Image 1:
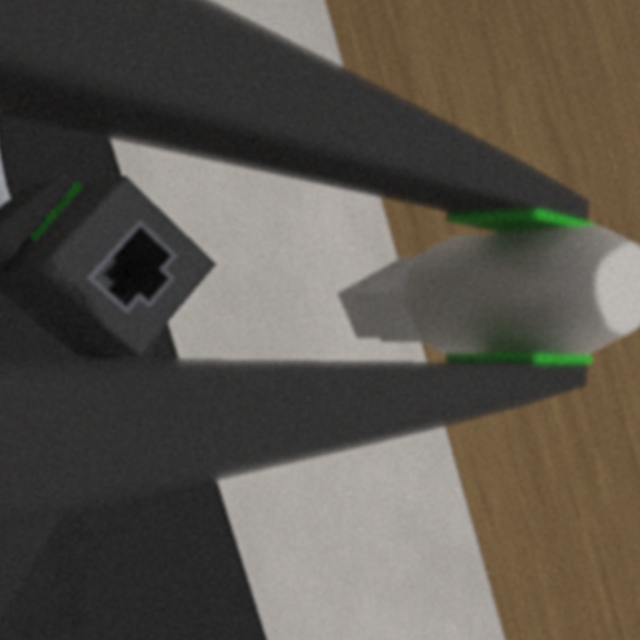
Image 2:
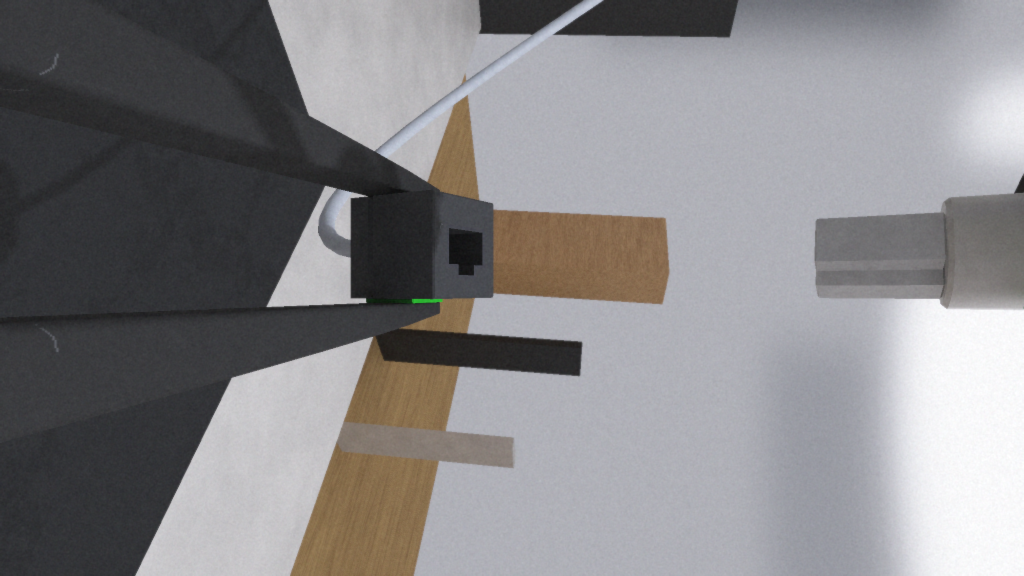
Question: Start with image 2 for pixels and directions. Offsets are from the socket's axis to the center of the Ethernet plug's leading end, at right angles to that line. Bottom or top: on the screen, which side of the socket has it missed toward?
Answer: bottom

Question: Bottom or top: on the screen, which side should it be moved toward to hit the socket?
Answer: top

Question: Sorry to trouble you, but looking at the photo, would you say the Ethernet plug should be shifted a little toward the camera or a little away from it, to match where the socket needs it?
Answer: away

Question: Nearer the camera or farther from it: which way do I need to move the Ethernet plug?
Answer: Farther from it.

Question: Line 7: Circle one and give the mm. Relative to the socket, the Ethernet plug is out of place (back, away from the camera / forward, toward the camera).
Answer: Forward, toward the camera, 5.7 mm
